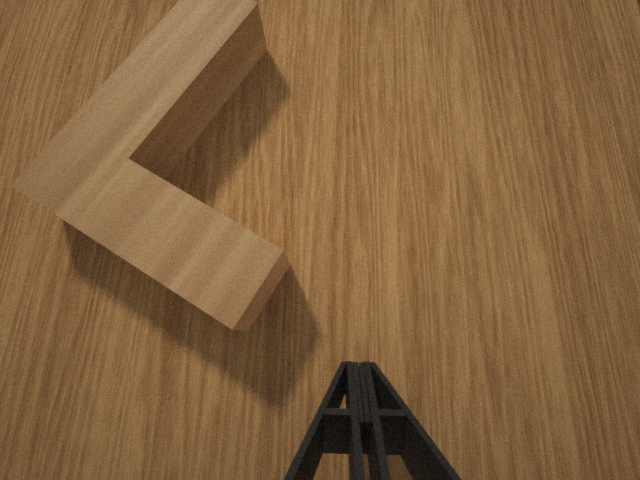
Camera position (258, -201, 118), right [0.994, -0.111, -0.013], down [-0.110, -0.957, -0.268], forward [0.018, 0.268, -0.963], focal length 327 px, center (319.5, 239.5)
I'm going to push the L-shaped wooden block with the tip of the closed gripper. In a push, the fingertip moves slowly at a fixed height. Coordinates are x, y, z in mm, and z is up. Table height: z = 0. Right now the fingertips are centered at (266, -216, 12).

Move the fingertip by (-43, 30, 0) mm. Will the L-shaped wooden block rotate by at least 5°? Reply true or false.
true
